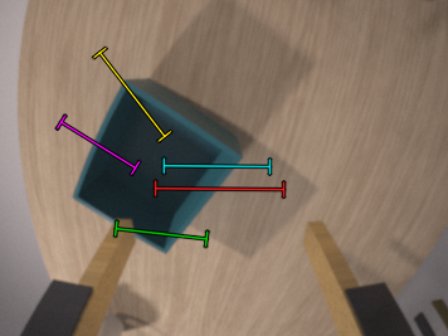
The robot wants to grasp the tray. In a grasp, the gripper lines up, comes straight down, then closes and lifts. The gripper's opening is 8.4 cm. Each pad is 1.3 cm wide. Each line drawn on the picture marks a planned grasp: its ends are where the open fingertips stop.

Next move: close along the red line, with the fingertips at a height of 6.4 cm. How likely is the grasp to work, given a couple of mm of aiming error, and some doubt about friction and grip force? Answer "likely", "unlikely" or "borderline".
unlikely
